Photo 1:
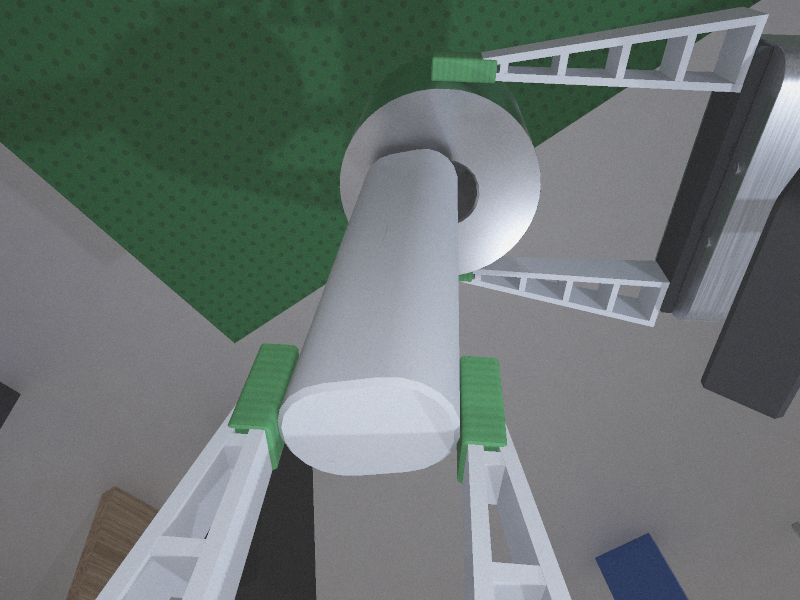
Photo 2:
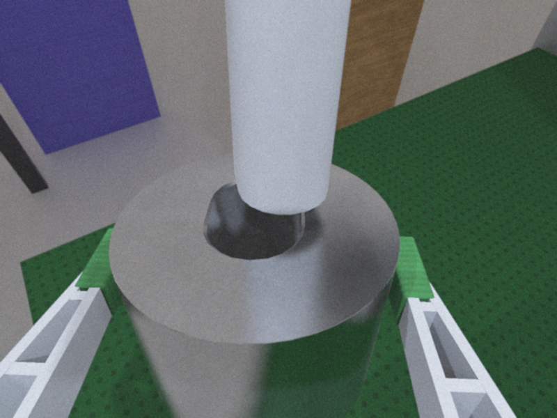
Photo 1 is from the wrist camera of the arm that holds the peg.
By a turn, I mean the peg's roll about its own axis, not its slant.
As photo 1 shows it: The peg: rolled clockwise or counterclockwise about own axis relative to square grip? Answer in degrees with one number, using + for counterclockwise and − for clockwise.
14
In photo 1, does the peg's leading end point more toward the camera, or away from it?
away
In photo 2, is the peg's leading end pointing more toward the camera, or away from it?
away
